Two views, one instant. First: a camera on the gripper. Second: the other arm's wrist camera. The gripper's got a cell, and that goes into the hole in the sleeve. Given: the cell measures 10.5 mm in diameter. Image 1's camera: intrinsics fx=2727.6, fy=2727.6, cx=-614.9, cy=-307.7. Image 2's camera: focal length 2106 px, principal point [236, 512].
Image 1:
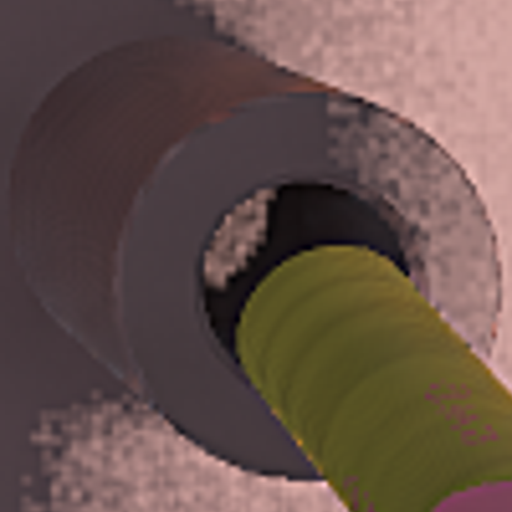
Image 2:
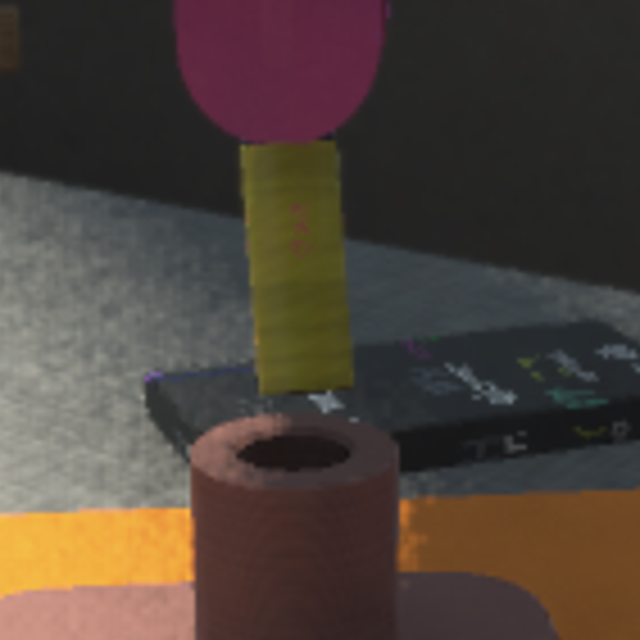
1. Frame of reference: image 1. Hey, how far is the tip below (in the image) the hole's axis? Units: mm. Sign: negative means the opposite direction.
0.7
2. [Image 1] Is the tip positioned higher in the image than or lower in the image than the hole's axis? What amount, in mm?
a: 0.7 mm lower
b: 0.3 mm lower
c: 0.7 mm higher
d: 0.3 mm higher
a
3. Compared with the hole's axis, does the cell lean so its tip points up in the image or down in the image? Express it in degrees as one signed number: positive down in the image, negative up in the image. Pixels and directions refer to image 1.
-17
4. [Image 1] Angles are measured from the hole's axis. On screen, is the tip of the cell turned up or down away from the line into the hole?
up
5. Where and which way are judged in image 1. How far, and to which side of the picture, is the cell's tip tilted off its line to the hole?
5° to the left
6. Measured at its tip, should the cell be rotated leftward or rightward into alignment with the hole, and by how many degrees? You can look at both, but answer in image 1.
Rightward, 5°
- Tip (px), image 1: [324, 324]
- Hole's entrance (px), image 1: [310, 288]
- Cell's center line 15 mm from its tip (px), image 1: [446, 472]
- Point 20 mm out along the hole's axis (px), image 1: [442, 370]
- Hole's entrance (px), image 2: [294, 447]
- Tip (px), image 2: [306, 392]
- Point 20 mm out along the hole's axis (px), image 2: [292, 273]
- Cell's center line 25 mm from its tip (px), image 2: [289, 162]
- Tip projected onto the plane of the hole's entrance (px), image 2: [307, 445]
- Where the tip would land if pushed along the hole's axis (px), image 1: [287, 300]
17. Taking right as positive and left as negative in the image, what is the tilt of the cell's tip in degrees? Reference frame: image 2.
4°
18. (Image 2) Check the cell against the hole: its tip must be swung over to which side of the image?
Left
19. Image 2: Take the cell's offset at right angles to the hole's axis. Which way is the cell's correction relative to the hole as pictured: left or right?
Left
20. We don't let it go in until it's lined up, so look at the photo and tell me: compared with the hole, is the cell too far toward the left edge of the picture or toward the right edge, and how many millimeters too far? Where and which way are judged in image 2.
Toward the right edge, 1.4 mm
